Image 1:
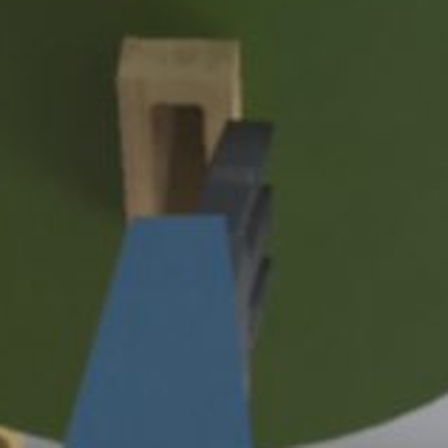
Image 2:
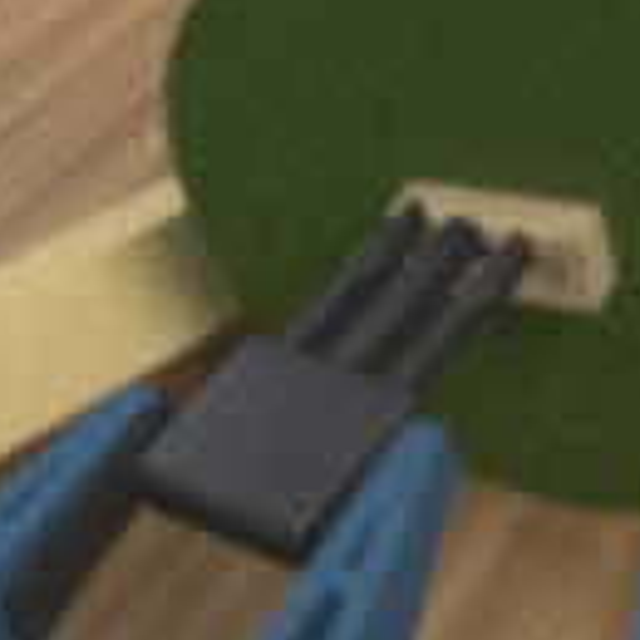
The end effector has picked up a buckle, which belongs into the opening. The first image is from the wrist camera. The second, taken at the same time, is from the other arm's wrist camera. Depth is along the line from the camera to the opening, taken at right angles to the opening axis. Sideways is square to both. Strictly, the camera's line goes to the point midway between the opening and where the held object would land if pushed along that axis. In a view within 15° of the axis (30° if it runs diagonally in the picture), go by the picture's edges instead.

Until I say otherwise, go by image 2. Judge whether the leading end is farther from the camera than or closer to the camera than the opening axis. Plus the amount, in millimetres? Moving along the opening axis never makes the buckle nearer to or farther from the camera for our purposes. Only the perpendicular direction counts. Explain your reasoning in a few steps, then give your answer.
Image 2: leading end at (473, 229), opening at (491, 263)
Image 1: leading end at (249, 197), opening at (180, 181)
Let g be the gap along the axis, d the offset away from image 2's camera, and s the offset to the right in image 2
s ≈ -3.6 mm
In image 2 it looks -2.0 mm out along the axis: 0.76 g + 0.65 d + 0.01 s = -2.0
In image 1 it looks 0.6 mm out along the axis: 0.65 g - 0.37 d + 0.67 s = 0.6
Solving: g = 1.7 mm, d = -5.1 mm
Final answer: Closer, 5.1 mm
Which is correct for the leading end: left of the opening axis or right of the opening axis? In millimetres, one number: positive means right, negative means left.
-3.6
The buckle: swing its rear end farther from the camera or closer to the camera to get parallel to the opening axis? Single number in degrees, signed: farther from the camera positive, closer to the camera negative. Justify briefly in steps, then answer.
If it were straight, the buckle would be seen about 49° from end-on
It's seen about 60° from end-on
Its rear end leans 60 - 49 = 11° farther from the camera, so its leading end points closer to the camera
Final answer: -11
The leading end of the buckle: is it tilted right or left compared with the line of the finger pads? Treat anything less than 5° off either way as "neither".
Right
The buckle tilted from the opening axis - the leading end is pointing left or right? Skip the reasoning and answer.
Right
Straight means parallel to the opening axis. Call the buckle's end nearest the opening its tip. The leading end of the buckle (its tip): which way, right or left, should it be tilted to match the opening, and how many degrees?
Left, 5°
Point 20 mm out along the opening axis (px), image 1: (160, 337)
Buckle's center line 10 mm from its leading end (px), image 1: (231, 254)
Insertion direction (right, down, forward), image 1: [0.03, -0.64, 0.77]
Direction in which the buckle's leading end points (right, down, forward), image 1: [0.13, -0.47, 0.87]
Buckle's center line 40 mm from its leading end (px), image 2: (232, 509)
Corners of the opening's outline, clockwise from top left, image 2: (413, 235), (561, 257), (569, 291), (423, 269)
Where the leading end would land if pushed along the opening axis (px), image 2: (480, 218)
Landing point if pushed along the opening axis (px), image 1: (250, 184)
